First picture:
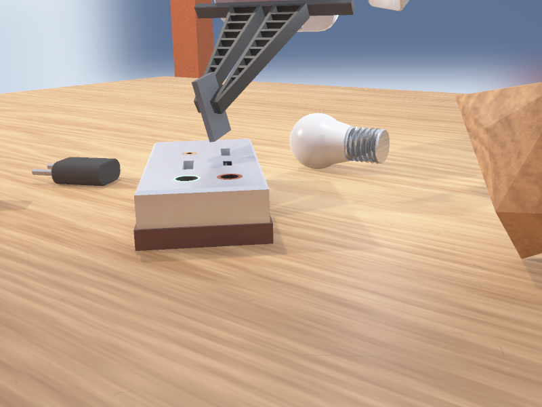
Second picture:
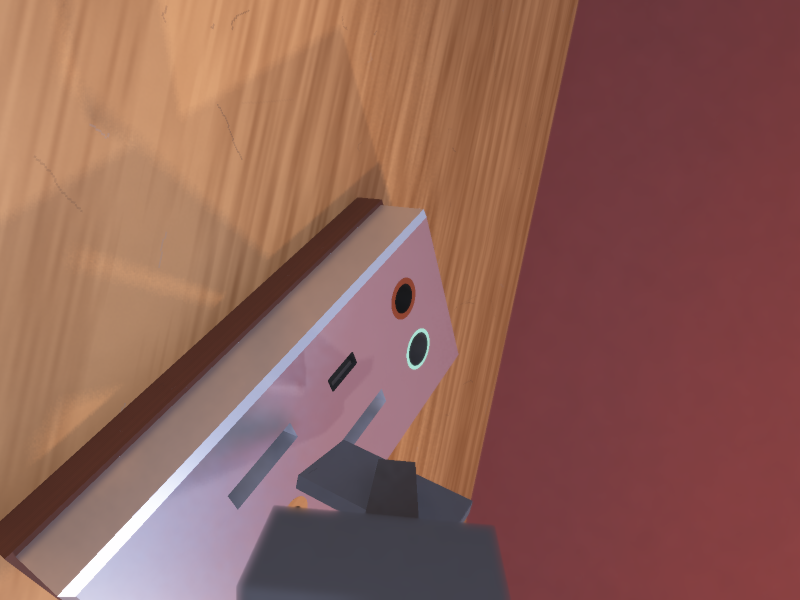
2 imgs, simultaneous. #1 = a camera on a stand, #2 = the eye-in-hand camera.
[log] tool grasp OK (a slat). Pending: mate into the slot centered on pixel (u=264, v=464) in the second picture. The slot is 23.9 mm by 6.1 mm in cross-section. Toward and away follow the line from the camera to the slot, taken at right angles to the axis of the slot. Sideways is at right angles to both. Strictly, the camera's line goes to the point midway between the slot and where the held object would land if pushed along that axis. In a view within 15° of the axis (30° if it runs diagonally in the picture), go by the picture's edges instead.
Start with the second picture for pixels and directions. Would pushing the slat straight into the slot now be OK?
Not yet. Swing the slat's back end 2° up in the image and 14° towards the camera, pivoting on its leading end. Turn it 31° counterclockwise, as seen from its back end. Move the slat 6 mm down in the image and 6 mm towards the camera. Then slide it straight in.

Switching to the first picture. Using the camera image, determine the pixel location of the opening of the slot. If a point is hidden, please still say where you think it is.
(225, 151)

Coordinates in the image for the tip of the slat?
(220, 136)

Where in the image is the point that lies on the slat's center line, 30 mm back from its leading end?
(206, 89)

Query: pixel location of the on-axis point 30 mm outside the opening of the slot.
(223, 104)

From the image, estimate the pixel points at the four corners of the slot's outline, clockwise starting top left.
(220, 148), (229, 148), (231, 155), (221, 155)

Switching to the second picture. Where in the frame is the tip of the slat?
(320, 462)

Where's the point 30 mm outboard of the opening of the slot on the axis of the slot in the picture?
(356, 508)

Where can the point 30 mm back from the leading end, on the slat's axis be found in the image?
(426, 514)

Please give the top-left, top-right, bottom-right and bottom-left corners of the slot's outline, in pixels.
(290, 422), (297, 436), (237, 509), (227, 496)

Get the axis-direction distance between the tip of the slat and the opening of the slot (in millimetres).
12 mm

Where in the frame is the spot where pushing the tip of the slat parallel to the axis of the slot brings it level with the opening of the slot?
(288, 447)

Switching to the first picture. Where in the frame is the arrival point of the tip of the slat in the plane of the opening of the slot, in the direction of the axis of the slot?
(221, 154)

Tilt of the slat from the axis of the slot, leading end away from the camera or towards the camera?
away

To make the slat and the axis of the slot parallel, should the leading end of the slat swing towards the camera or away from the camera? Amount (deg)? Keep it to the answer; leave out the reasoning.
towards, 4°

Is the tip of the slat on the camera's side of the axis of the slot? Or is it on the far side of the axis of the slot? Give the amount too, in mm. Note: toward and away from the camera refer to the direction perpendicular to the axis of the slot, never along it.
camera's side, 8 mm
